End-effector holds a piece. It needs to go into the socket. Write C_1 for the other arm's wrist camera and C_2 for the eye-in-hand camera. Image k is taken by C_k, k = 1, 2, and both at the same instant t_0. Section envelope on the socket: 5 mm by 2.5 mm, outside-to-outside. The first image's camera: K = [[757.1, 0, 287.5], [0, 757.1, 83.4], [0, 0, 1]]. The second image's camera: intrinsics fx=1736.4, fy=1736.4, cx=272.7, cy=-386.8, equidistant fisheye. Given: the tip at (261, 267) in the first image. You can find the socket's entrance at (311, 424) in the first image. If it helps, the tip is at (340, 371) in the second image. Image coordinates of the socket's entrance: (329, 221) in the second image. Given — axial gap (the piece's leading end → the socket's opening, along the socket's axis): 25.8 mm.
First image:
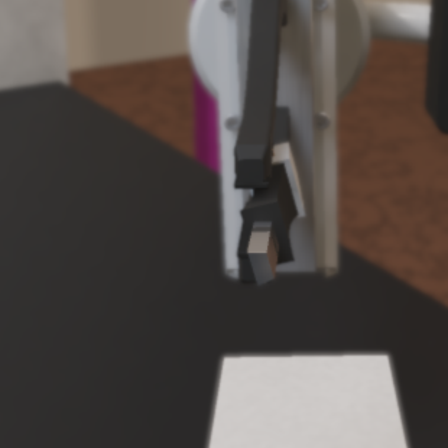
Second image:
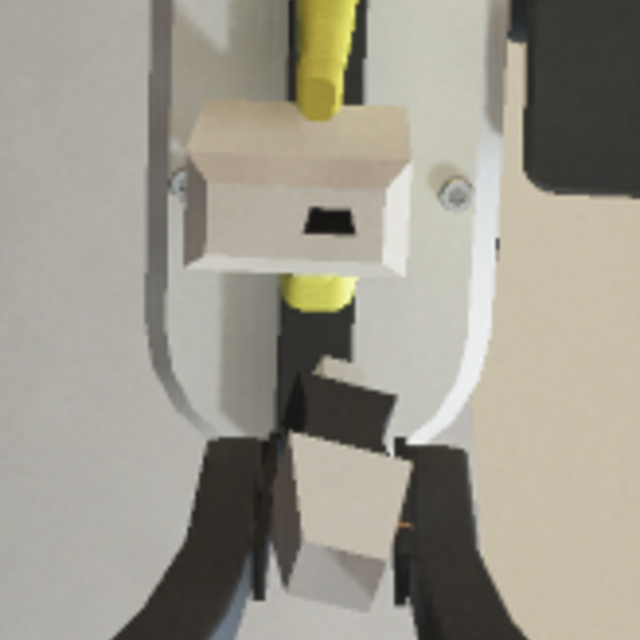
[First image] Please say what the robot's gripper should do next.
Swing the piece's rear end 2 deg left, pivoting on its tip. Roll it 14 deg counterclockwise, as seen from its rear end. Shift the piece 5.4 mm right and 1.4 mm away from the camera. Then guide it straight in.
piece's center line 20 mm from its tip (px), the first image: (273, 203)
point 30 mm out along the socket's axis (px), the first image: (306, 264)
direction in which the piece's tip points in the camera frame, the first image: [-0.05, 0.22, -0.97]
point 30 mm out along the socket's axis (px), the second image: (321, 333)
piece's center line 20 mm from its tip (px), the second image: (338, 465)
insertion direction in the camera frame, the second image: [0.05, 0.03, 1.00]
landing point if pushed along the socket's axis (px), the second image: (344, 271)
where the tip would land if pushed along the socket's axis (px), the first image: (247, 407)
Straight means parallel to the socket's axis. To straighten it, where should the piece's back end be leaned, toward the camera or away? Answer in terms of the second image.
It should be leaned away from the camera.
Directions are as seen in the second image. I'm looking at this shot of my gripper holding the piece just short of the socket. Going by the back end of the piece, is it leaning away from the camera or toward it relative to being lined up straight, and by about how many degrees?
Toward the camera, 2°
